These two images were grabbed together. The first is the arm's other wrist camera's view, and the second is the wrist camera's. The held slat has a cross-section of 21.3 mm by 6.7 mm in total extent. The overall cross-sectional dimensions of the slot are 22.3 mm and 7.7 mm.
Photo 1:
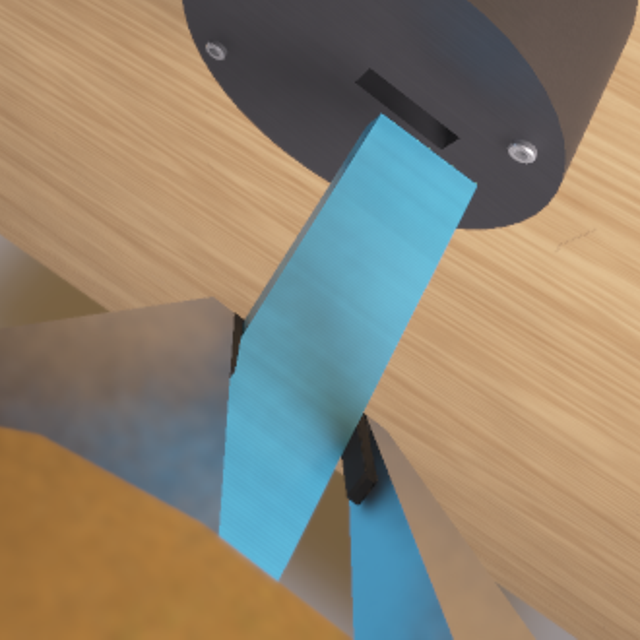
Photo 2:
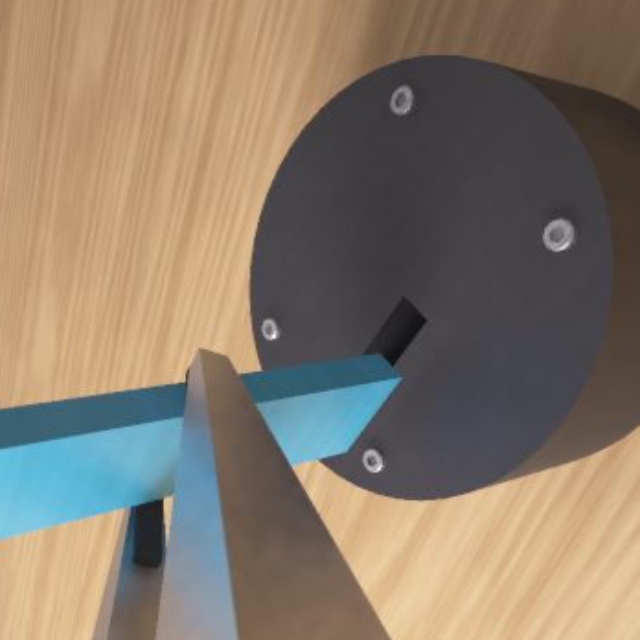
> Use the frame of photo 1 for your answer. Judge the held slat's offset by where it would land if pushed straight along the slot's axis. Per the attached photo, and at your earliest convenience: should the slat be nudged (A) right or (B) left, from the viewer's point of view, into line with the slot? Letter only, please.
B

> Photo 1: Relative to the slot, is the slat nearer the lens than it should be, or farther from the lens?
Nearer

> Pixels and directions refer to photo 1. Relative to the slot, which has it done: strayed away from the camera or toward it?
toward
